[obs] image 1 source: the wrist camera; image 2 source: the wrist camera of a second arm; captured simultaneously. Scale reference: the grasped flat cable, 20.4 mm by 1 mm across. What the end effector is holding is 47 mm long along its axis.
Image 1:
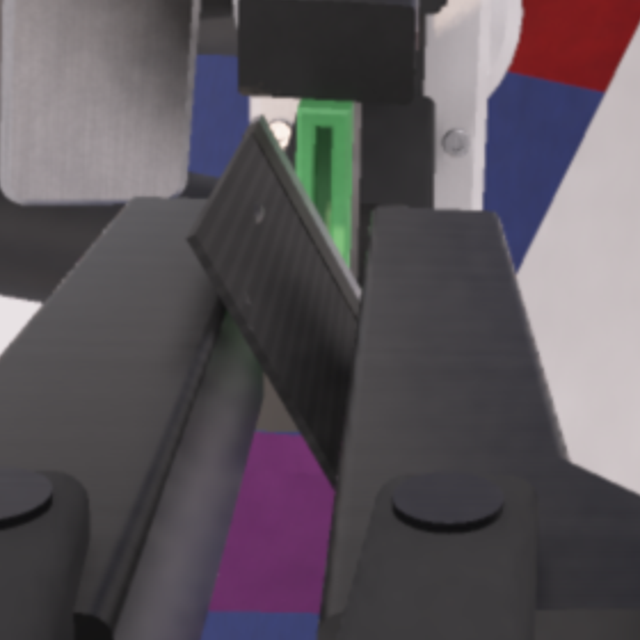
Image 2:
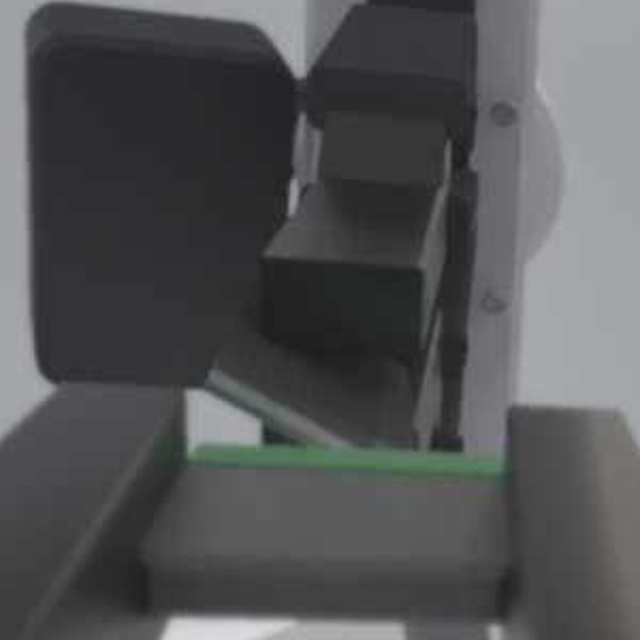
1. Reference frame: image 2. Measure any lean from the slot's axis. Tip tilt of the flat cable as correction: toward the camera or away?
As correction, the tip should be tilted 2° away from the camera.
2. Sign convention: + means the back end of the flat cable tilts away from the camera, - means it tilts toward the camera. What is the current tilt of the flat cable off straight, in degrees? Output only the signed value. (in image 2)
+2
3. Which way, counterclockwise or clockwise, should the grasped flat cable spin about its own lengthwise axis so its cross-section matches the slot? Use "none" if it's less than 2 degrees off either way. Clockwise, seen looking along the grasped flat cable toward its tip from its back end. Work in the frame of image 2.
clockwise
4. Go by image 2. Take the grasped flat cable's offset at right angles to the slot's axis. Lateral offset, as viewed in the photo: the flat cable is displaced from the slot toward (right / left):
Left
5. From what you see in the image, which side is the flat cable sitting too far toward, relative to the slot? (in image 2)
The left
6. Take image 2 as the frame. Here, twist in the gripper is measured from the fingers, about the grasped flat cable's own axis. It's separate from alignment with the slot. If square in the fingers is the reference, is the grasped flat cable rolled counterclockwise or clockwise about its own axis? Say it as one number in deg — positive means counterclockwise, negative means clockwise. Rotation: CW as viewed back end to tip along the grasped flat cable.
29
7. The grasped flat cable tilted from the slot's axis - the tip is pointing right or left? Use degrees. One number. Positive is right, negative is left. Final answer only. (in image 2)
3
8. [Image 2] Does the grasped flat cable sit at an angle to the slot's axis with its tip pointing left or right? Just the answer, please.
right
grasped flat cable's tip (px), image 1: x=315, y=219
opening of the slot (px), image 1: x=321, y=237
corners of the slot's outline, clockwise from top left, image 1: x=314, y=126, x=332, y=127, x=328, y=343, x=311, y=343
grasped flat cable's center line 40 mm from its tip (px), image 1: x=285, y=352
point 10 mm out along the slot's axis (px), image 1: x=313, y=268
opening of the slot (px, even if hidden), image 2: x=352, y=474
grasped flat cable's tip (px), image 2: x=315, y=445
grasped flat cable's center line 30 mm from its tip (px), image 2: x=326, y=361
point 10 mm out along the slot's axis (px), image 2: x=360, y=436
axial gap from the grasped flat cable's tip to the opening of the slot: 6.7 mm
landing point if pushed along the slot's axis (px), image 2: x=307, y=471
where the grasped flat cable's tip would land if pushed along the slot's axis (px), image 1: x=320, y=200
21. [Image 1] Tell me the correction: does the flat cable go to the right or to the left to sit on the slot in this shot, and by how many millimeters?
To the right, 1.0 millimeters
